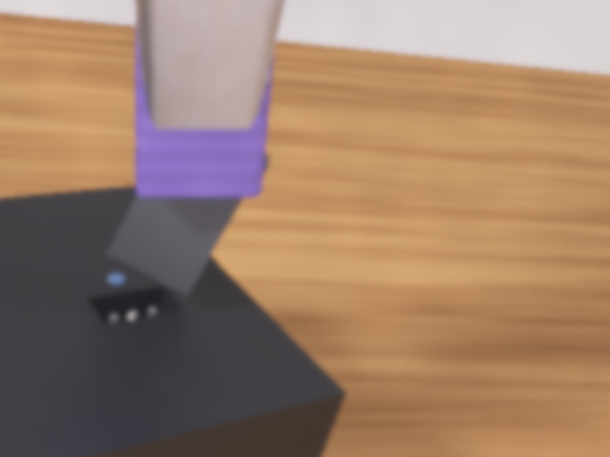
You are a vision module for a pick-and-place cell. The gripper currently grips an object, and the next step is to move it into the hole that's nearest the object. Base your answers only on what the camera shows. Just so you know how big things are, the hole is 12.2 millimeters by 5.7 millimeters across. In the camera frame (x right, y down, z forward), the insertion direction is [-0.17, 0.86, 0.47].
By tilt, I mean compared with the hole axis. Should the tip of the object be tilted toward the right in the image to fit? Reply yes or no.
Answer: yes
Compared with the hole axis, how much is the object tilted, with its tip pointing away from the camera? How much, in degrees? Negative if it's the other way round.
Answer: -8
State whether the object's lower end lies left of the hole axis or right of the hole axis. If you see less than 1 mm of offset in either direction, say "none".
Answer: none
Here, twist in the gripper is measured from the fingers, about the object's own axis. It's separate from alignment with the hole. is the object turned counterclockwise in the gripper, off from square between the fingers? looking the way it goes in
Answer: no
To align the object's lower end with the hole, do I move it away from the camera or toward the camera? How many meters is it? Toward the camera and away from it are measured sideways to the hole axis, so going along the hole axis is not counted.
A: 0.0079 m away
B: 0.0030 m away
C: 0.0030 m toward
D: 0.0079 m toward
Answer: C
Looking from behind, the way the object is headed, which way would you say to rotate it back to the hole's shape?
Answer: Counterclockwise.
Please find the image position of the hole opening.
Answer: [135, 304]
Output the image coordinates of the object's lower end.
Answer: [148, 269]
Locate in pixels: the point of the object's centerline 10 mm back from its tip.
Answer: [182, 207]
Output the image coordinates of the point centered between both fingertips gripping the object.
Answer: [193, 157]
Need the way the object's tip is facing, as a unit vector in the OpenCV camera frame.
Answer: [-0.43, 0.84, 0.34]
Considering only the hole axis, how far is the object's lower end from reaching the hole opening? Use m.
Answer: 0.0040 m
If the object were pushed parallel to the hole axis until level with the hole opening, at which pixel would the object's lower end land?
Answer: [143, 293]
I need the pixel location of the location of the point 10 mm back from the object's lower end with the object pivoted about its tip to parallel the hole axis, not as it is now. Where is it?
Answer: [163, 204]
